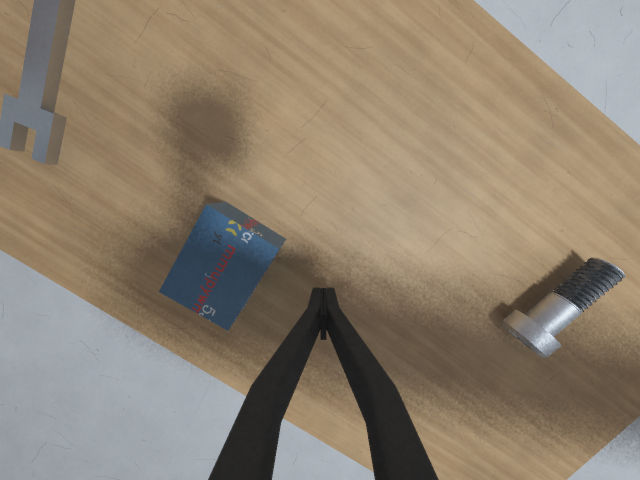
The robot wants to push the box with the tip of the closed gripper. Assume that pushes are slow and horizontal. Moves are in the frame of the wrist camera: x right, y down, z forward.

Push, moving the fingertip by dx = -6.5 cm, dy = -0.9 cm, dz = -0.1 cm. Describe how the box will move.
It slides, and turns clockwise by about 30° (seen from above).

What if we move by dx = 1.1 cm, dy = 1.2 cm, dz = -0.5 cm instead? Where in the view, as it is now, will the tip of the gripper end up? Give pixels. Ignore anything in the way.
(340, 318)
